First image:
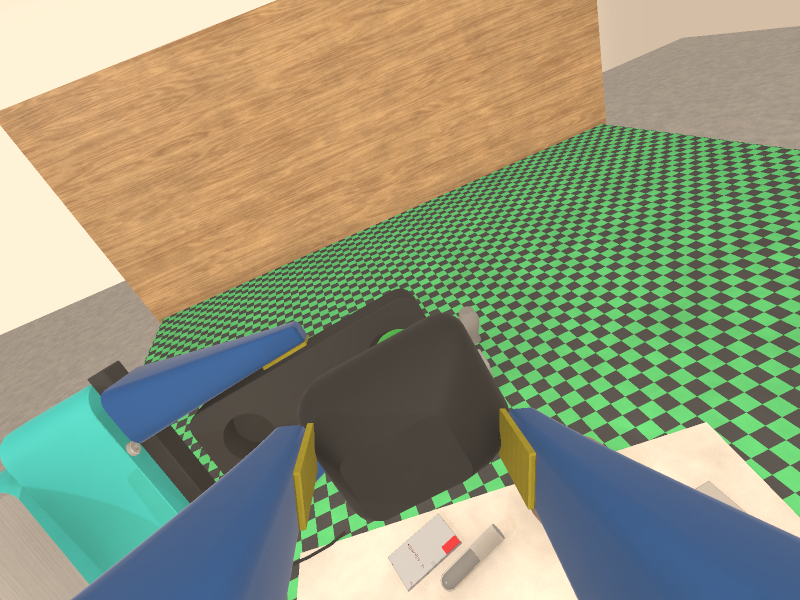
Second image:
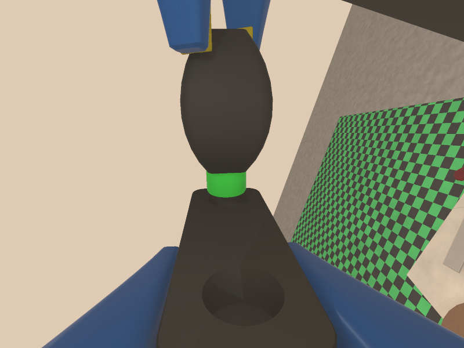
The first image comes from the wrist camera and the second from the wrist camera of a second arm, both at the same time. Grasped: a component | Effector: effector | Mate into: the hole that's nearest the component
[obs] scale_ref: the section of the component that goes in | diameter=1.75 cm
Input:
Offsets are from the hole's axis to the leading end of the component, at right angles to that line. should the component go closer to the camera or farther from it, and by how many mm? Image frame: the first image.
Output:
farther from the camera, 1.4 mm

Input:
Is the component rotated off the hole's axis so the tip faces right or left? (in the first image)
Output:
right

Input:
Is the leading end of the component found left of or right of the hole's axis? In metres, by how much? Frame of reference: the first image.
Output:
right, 0.0024 m

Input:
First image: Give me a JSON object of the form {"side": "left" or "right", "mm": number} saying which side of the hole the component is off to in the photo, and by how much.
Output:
{"side": "right", "mm": 2.4}

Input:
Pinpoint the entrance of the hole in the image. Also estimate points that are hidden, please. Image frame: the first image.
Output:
(394, 355)

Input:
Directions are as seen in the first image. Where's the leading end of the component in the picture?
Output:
(401, 353)

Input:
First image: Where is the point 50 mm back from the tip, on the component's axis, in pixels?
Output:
(405, 436)

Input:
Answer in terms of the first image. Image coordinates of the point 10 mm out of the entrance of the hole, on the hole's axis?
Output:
(396, 366)

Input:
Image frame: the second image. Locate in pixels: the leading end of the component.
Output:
(226, 189)

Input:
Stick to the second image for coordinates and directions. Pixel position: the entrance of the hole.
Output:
(228, 198)

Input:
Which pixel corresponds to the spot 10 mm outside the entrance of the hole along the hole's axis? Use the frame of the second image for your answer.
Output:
(228, 177)

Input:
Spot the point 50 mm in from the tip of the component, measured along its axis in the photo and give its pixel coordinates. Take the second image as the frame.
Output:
(223, 70)

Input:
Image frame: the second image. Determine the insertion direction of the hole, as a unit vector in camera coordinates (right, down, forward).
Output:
[0.00, 0.97, 0.26]

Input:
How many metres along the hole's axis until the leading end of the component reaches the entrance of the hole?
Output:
0.0032 m

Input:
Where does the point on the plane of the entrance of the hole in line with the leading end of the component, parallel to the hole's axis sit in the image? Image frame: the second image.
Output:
(226, 196)

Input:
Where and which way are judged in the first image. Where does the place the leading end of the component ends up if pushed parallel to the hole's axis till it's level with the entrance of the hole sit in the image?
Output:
(400, 350)
